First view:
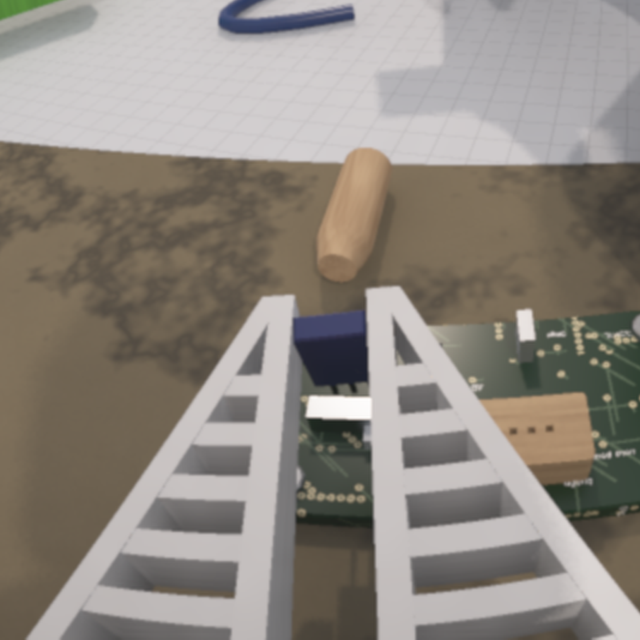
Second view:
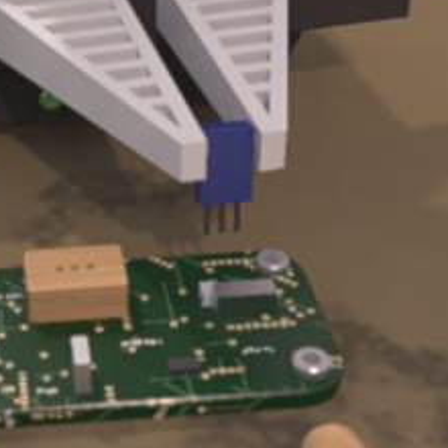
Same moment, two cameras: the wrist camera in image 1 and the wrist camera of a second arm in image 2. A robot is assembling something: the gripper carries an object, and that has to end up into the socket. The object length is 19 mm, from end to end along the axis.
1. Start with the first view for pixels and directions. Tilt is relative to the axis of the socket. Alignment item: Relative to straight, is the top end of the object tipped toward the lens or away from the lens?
The top end is tipped 10° toward the lens.

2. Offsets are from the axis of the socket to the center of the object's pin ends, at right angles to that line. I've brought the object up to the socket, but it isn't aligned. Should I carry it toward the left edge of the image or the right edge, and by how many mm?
The right edge, 24 mm

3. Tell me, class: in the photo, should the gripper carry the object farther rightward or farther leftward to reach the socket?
It should carry it farther rightward.

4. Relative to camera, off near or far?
Far

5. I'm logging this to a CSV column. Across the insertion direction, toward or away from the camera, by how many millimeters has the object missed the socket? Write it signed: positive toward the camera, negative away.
-4

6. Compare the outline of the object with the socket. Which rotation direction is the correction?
Clockwise

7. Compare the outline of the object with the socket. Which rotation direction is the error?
Counterclockwise

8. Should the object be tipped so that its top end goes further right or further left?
right

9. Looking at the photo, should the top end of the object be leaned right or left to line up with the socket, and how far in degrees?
Right, 2°

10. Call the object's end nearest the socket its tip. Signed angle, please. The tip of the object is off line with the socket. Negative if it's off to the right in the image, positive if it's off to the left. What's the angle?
-2°
